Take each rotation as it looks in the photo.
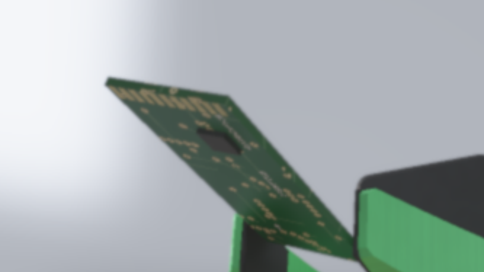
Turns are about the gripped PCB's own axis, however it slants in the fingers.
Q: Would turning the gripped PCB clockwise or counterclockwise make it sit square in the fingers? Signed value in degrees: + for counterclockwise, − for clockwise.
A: 21

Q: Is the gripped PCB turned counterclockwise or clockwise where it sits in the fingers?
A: Clockwise
